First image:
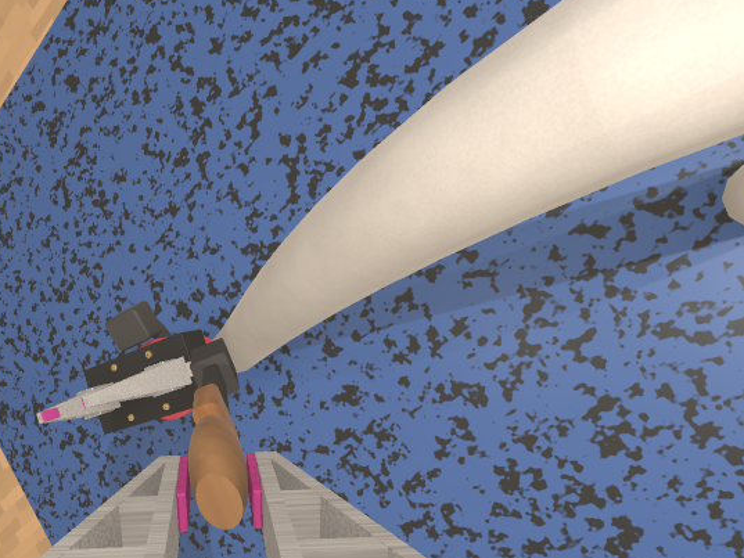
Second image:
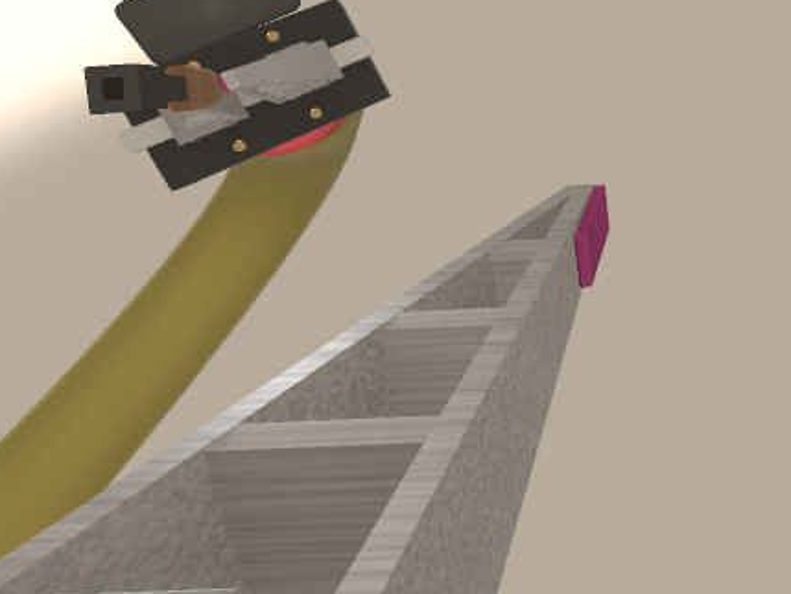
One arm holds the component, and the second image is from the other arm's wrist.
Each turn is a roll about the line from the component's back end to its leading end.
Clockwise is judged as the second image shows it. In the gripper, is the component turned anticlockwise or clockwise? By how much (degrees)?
20 degrees clockwise
